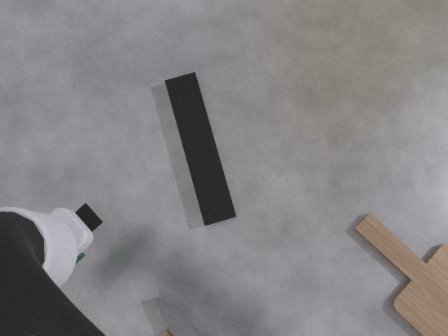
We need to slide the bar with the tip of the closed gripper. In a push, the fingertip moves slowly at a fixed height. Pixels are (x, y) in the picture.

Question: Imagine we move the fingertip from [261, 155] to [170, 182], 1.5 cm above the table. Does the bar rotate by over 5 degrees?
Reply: Yes
